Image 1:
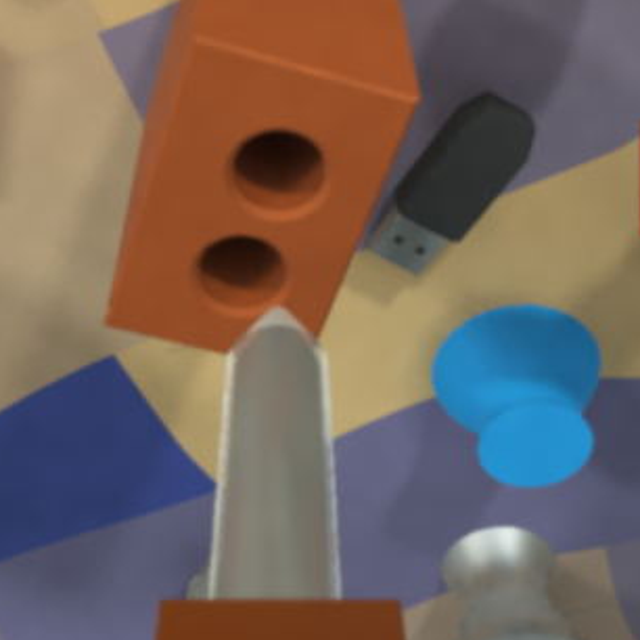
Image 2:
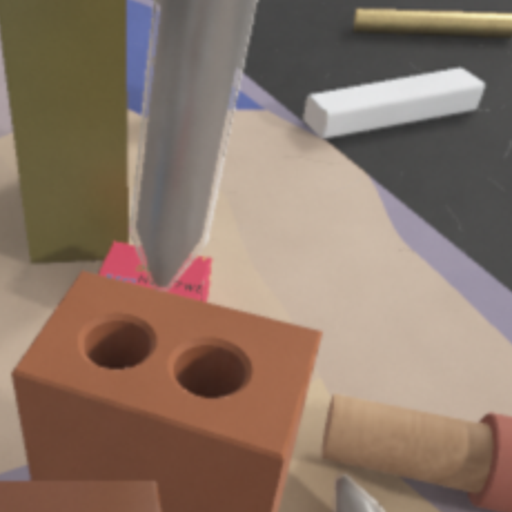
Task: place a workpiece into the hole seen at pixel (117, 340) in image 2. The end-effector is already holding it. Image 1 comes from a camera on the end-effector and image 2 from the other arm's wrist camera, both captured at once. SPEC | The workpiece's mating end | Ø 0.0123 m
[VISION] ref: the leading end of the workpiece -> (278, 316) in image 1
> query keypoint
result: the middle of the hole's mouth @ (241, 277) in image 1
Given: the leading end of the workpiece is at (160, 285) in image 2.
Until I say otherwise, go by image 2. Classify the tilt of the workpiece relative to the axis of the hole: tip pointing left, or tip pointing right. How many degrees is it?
5 degrees left
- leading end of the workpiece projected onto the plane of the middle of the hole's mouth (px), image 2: (158, 363)
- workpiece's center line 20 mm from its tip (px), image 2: (176, 184)
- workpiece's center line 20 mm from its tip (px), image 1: (276, 415)
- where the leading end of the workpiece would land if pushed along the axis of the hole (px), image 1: (278, 231)
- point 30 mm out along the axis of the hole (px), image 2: (113, 211)
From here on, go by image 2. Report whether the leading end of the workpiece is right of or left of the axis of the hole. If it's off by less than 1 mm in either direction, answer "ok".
right
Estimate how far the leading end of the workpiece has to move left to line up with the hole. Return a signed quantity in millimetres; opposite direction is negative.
8
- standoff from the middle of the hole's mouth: 19 mm
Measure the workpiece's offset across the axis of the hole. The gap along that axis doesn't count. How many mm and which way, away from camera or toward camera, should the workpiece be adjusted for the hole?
6 mm away from the camera.
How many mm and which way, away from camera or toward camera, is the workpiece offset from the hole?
6 mm toward the camera.
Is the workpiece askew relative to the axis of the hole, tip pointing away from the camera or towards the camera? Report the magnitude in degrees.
0 degrees
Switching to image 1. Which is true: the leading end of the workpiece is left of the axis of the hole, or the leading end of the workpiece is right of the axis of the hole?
right
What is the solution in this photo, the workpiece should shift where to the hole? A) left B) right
A
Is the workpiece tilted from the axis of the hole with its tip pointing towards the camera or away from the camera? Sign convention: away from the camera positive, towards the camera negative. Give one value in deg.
5
